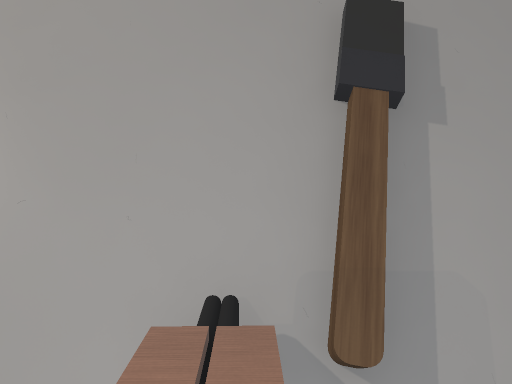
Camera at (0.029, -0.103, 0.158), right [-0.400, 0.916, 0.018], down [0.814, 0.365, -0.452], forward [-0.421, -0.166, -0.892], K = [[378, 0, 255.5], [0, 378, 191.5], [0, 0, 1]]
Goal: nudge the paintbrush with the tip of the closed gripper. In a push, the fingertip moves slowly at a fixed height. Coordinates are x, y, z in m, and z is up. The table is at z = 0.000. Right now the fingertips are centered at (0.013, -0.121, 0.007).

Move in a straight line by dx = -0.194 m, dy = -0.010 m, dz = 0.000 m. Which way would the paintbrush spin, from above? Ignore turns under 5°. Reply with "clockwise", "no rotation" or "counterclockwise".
no rotation
